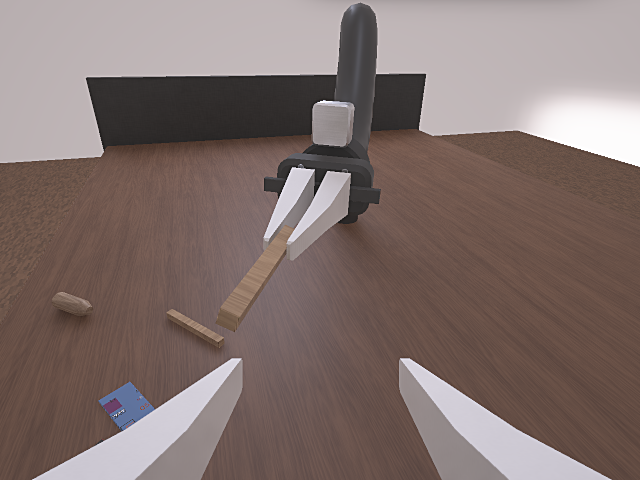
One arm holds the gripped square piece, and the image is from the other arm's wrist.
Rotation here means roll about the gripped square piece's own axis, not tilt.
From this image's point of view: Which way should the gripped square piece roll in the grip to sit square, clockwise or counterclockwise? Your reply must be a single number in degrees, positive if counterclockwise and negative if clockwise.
18

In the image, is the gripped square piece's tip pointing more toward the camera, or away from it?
Toward
